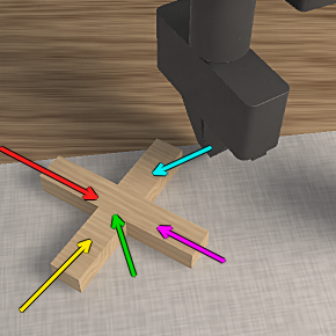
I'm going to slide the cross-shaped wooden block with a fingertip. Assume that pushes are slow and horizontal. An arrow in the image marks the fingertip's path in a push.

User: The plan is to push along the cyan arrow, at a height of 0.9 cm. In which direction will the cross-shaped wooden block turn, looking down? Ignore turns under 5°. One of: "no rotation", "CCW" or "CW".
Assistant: CCW
